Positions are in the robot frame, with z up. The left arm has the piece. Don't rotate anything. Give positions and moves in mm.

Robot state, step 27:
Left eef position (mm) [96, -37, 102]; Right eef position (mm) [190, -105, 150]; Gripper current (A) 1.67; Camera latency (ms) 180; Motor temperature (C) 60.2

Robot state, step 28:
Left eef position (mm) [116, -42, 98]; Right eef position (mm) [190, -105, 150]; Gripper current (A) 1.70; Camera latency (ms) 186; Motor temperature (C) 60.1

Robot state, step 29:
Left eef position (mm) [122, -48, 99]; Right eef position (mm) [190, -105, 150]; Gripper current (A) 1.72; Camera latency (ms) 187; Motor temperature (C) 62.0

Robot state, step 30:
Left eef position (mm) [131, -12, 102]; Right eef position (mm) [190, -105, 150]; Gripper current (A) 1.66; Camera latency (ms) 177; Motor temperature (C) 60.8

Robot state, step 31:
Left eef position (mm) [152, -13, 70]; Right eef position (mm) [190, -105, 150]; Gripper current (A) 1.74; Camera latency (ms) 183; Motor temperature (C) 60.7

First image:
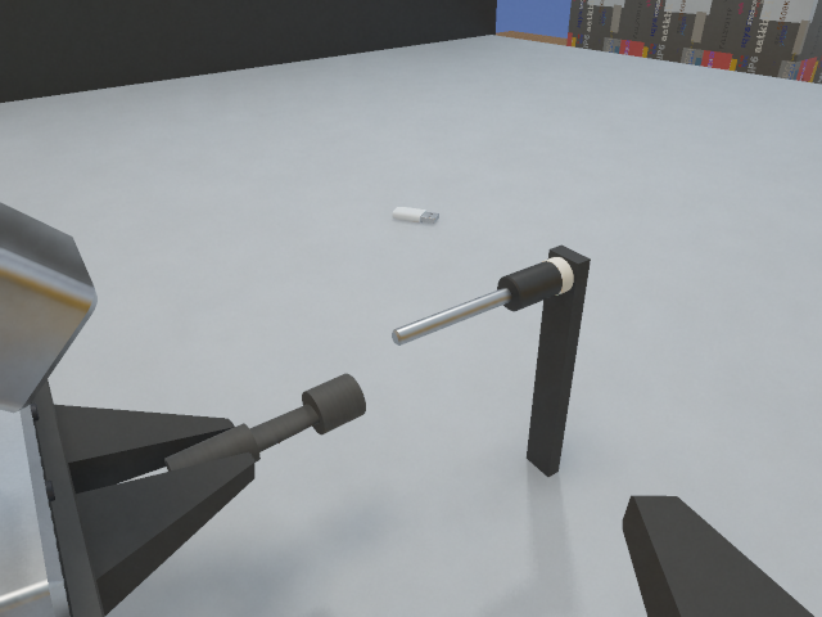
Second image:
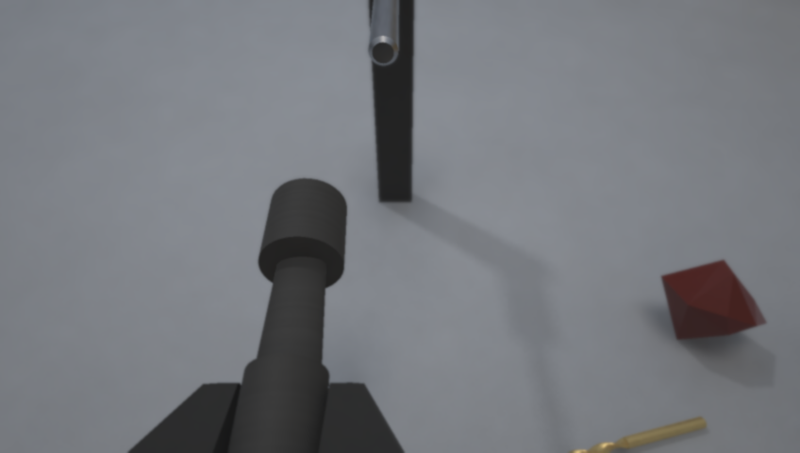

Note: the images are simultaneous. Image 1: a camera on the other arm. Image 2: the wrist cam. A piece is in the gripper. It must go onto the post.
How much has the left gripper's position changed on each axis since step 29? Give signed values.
[30, 35, -29]
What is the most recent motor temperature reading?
60.7 C
